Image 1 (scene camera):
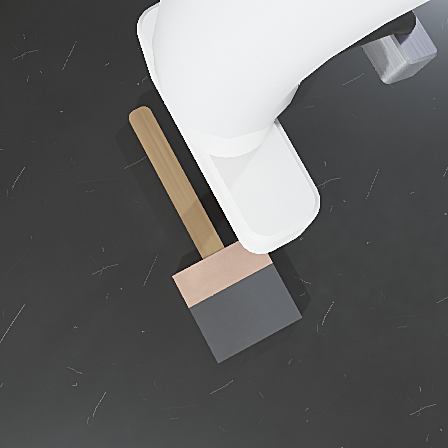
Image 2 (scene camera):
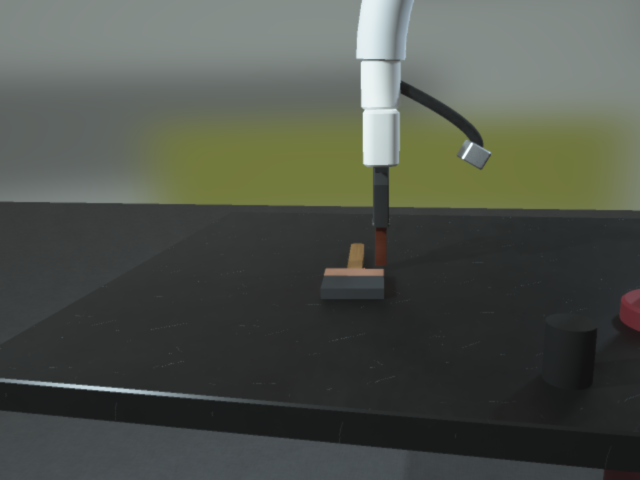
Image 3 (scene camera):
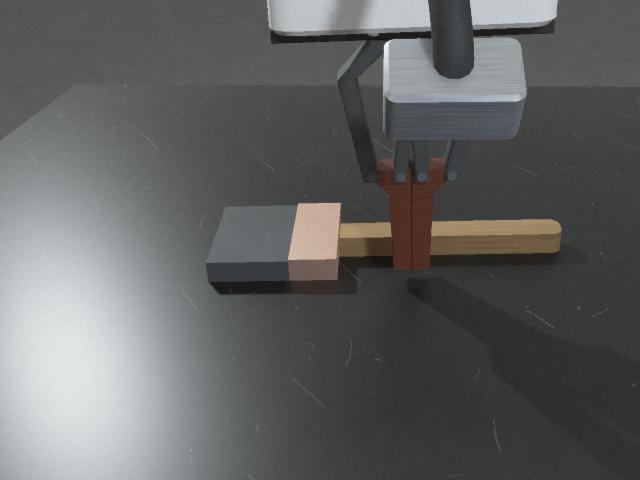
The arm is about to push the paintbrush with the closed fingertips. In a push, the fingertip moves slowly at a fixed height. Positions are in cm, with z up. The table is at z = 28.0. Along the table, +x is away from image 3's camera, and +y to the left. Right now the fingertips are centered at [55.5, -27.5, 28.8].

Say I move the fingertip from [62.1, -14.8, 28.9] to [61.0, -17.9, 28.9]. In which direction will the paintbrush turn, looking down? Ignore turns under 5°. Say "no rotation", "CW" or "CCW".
no rotation
